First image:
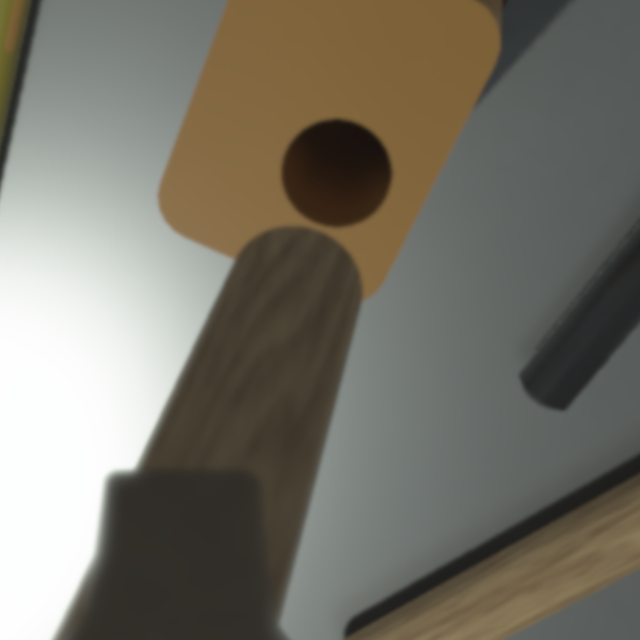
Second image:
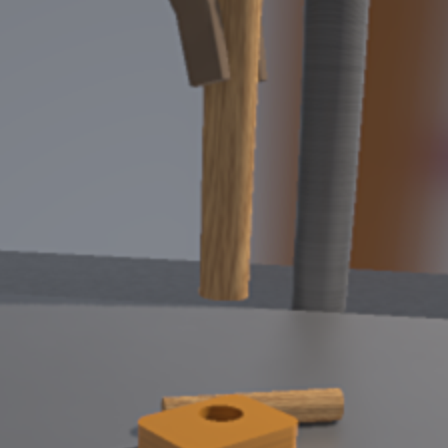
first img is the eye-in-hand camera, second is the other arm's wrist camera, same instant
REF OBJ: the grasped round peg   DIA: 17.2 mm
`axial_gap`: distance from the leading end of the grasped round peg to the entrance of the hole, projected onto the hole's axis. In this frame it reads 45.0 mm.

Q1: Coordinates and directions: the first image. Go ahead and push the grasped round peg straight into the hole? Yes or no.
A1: Yes. It's lined up and straight, so push it straight in.
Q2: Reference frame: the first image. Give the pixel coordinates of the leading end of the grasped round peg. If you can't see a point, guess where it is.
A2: (295, 289)
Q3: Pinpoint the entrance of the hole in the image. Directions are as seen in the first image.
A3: (336, 174)
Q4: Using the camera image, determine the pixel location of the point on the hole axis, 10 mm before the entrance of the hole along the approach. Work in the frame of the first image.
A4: (328, 196)
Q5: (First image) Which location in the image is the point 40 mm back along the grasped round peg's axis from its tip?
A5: (236, 449)
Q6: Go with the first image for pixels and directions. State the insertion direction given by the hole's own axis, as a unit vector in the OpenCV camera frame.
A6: [0.22, -0.53, 0.82]
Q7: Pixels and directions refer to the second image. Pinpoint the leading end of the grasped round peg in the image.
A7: (223, 295)
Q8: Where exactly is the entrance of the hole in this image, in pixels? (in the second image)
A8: (220, 413)
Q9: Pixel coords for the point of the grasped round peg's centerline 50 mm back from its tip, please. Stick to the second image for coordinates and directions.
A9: (228, 143)
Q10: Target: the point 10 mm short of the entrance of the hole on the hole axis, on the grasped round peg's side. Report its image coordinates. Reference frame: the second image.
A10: (221, 388)
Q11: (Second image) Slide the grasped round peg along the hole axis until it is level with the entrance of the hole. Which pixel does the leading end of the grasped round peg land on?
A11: (220, 413)
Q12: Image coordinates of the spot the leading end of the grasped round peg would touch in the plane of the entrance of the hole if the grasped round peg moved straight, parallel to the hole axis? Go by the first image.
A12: (336, 174)
